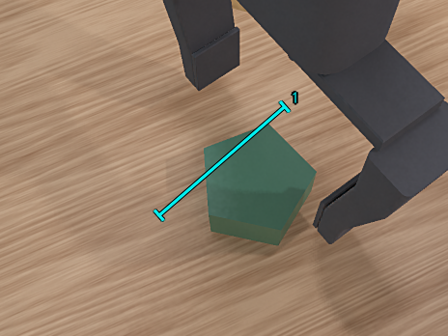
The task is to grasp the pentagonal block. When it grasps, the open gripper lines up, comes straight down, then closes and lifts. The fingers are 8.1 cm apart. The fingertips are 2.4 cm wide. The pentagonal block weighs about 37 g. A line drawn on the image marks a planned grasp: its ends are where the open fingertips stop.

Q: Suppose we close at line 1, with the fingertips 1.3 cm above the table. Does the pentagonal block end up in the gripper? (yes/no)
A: yes
